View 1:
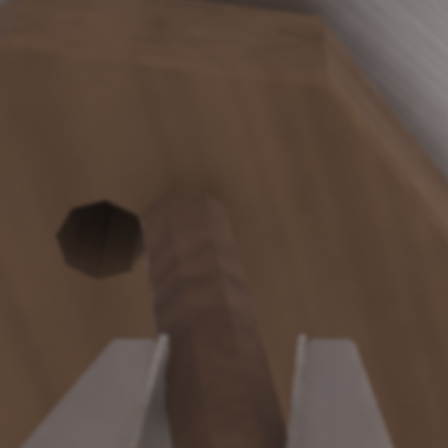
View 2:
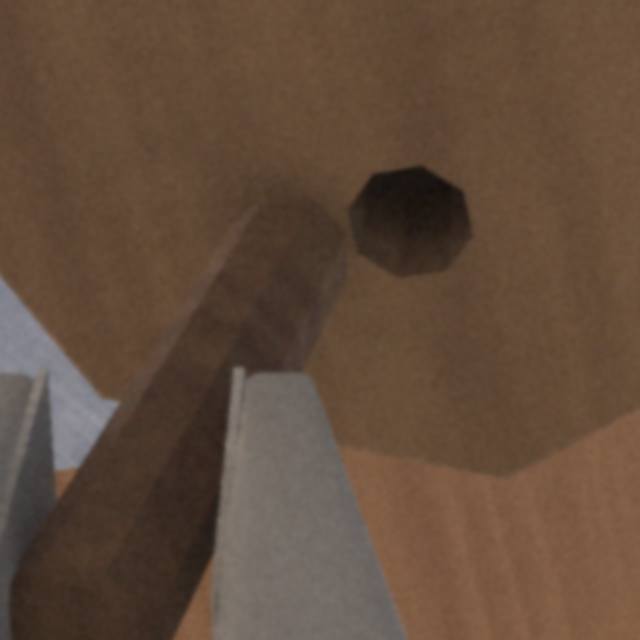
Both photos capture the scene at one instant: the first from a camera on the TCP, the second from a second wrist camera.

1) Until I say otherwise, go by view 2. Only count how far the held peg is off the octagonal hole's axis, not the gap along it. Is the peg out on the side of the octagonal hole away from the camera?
Yes
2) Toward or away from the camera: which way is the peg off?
Away from the camera
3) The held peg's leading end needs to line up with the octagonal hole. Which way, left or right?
Right
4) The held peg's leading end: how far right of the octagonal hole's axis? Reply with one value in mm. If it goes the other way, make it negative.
-8.6
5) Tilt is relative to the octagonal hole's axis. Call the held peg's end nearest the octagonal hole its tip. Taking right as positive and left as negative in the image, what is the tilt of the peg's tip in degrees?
8°
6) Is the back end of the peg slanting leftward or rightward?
It slants leftward.
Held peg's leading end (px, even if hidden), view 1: (184, 222)
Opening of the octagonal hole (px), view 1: (101, 240)
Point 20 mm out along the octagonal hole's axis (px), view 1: (79, 340)
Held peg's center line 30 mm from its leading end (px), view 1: (215, 378)
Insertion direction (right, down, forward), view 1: [-0.09, -0.35, 0.93]
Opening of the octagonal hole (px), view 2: (410, 222)
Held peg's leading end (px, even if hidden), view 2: (292, 245)
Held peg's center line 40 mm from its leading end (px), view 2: (115, 566)
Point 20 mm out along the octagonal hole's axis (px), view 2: (392, 361)
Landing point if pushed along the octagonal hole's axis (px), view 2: (293, 241)
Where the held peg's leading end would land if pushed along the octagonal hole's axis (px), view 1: (184, 219)
